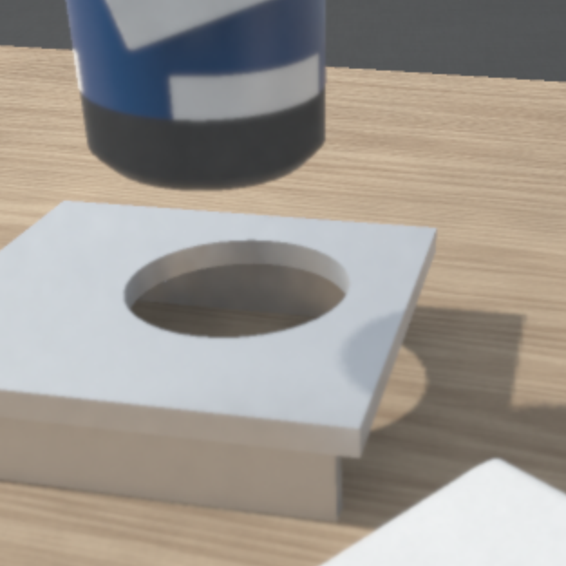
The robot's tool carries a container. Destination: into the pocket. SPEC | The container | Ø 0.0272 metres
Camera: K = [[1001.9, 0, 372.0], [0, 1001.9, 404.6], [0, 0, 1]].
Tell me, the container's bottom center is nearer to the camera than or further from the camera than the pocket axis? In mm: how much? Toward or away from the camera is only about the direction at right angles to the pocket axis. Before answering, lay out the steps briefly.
Bottom at (209, 151), pocket at (237, 284)
Gap along the axis ≈ 26.4 mm
Pushed straight in, it lands at (227, 349)
Its miss has a component of 63.4 px nearer to the camera
Scale that way ≈ 3.27 px/mm
Offset = 63.4 / 3.27 = 19.4 mm
Final answer: 19.4 mm nearer
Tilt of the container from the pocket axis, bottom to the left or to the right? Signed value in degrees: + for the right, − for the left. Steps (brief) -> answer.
Bottom at (209, 151)
10 mm back along its center line: (203, 65)
If it were straight, that would be at (201, 64)
The difference has a component of 2.0 px to the right
At about 9.07 px/mm, that's 2.0 / 9.07 = 0.2 mm
Its tail end leans asin(0.2 / 10) = 1° that way, so its bottom points to the left
Final answer: -1
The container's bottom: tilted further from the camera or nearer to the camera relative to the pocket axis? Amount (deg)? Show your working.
If it were straight, the container would be seen about 72° from end-on
It's seen about 69° from end-on
Its tail end leans 72 - 69 = 3° nearer to the camera, so its bottom points further from the camera
Final answer: 3° further
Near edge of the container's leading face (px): (211, 190)
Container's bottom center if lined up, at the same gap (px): (222, 104)
